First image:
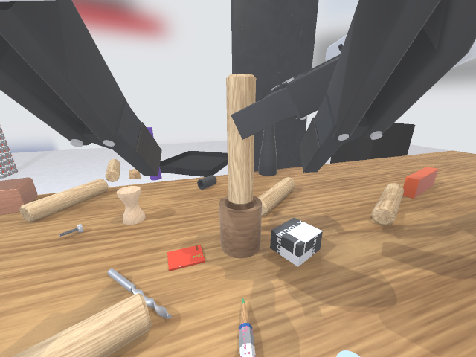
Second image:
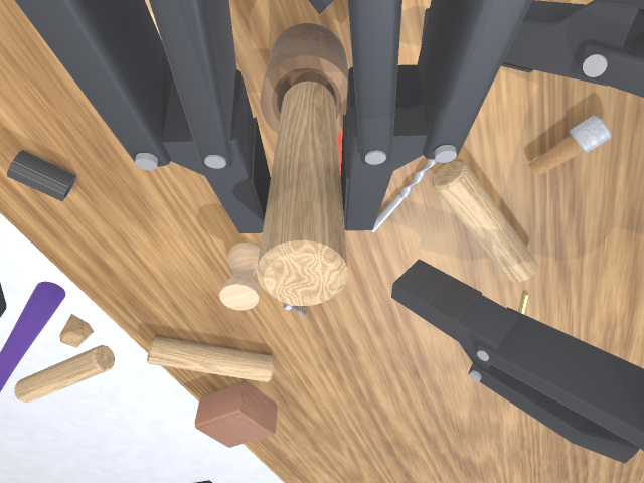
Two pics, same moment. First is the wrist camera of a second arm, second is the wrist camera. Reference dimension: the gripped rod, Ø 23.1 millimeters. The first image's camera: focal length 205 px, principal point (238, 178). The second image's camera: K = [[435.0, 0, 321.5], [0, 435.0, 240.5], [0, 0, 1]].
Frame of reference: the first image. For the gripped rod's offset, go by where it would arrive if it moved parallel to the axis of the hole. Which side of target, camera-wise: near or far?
Near.
